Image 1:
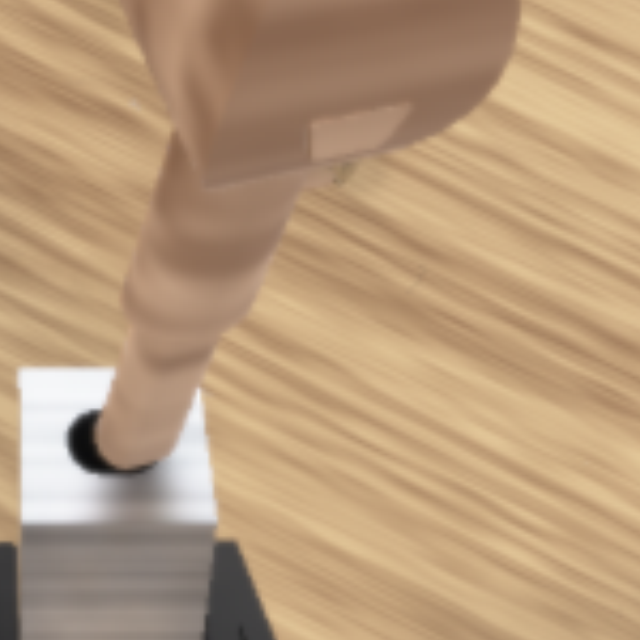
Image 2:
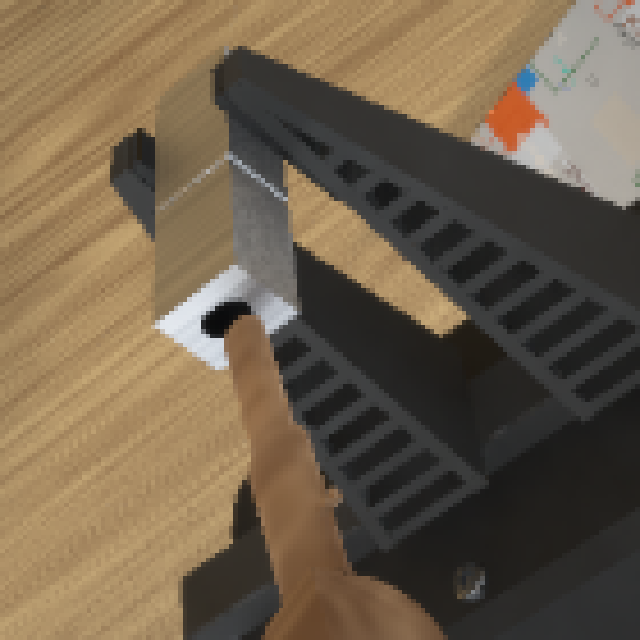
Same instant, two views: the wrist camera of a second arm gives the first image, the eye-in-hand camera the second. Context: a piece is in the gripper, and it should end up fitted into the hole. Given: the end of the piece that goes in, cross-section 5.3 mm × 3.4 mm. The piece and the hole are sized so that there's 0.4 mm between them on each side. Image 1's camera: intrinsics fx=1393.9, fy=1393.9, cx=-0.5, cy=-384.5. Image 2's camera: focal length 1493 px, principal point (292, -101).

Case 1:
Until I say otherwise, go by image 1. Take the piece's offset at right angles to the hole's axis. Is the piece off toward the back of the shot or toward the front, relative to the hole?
Toward the front
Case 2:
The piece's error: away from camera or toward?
Toward the camera.
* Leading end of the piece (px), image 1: (136, 436)
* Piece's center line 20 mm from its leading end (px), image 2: (288, 489)
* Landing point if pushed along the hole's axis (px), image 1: (134, 457)
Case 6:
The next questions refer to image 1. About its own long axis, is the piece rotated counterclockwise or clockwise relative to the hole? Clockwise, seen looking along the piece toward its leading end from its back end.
Counterclockwise
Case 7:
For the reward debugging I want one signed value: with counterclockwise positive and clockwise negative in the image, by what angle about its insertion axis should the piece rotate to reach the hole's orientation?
-18°
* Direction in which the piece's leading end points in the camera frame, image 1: [-0.12, 0.82, 0.56]
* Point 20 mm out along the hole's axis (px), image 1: (127, 225)
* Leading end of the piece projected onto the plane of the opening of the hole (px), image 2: (242, 317)
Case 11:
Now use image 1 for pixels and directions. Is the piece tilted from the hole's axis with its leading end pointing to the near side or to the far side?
Far side
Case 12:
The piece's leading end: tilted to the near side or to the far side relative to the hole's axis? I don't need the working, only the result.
Far side
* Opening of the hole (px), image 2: (226, 319)
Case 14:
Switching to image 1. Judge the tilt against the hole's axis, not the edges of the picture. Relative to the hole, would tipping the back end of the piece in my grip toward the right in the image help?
No
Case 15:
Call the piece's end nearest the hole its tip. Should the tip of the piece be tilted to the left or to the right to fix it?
The tip should be tilted to the right.
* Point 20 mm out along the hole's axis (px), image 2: (233, 477)
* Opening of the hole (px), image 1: (113, 441)
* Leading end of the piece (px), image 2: (242, 332)
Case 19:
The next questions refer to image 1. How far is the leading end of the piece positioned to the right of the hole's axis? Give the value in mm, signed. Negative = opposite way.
1.4
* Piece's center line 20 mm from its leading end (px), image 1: (203, 254)
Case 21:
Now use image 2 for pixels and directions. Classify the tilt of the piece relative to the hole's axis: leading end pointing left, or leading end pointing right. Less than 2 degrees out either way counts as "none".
Left
